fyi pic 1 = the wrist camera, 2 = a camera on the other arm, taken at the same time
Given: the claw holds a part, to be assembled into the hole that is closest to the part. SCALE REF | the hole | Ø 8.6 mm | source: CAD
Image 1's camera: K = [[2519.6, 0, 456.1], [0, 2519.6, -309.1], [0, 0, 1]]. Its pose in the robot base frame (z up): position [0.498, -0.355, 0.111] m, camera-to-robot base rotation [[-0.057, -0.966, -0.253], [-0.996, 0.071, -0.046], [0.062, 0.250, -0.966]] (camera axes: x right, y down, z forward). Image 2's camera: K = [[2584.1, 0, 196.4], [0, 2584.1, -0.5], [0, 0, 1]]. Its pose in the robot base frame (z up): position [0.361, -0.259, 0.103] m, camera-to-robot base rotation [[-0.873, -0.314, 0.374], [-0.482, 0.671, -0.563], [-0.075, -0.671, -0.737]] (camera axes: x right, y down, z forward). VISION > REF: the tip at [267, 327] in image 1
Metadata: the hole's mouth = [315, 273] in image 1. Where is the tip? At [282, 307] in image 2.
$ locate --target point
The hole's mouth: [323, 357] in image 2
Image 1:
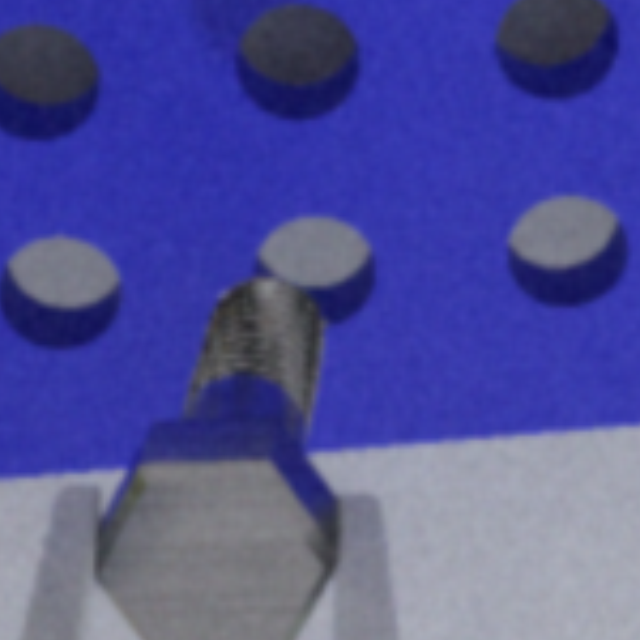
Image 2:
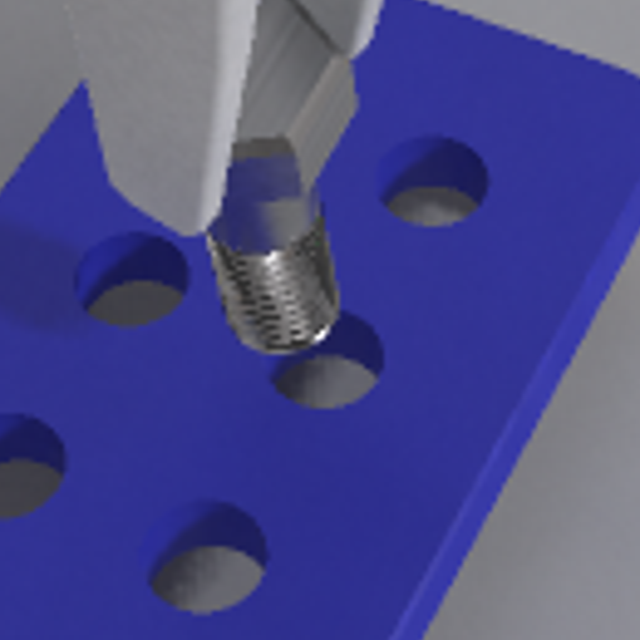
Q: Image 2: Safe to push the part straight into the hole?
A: Not yet. Swing the part's rear end 4 degrees to the right and 4 degrees away from the viewer, pivoting on its tip. Shift the part 3 mm to the right and 2 mm away from the viewer. Then push it straight in.
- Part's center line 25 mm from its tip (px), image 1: [218, 540]
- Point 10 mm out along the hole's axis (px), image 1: [316, 344]
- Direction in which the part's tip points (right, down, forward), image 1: [0.04, -0.24, 0.97]
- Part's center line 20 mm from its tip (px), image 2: [246, 142]
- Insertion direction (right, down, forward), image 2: [0.07, 0.67, 0.74]
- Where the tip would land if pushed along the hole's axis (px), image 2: [289, 384]
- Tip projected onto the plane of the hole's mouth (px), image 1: [269, 261]
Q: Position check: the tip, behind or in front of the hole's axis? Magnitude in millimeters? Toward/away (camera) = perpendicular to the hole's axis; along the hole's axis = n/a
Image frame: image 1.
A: In front, 1 mm
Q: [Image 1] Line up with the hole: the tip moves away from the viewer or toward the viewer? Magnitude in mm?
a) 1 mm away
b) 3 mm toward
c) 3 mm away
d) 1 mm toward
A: a
